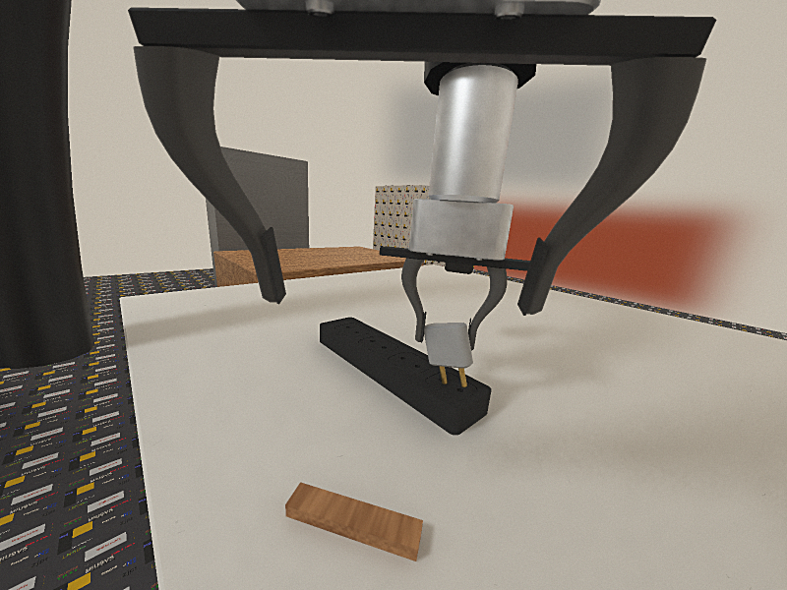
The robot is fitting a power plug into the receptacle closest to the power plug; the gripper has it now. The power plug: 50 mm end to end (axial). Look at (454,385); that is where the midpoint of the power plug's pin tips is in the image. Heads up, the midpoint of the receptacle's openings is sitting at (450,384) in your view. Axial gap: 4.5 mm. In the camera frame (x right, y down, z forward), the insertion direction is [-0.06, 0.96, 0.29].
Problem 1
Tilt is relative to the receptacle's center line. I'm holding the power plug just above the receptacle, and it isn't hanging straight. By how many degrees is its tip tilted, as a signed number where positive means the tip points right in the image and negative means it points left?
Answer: 17°
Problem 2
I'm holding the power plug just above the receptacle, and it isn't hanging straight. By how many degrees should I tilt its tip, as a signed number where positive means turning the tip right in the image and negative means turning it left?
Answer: -17°
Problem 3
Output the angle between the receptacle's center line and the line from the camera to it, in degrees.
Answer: 59
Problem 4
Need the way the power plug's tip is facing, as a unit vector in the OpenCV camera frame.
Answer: [0.18, 0.98, 0.06]
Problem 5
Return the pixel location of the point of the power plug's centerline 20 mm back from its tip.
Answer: (450,360)
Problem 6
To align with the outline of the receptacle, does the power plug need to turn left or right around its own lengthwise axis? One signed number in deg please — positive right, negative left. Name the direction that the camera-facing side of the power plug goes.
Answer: -2
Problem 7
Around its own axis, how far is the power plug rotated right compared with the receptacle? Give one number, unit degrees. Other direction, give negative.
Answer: 2
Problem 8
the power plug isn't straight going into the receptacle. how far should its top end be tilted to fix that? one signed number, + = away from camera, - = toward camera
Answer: -9°
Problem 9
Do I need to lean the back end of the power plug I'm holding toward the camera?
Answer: Yes.
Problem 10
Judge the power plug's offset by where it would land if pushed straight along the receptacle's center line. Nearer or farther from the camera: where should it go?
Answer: farther
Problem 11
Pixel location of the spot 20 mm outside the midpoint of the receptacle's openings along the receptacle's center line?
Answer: (453,363)
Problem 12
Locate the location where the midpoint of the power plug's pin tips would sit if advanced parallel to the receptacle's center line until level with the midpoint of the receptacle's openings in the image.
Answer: (453,389)
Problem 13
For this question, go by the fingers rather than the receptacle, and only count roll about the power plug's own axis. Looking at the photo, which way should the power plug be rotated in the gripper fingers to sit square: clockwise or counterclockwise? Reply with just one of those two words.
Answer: counterclockwise
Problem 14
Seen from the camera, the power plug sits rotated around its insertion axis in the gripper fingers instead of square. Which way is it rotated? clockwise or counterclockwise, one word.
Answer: clockwise
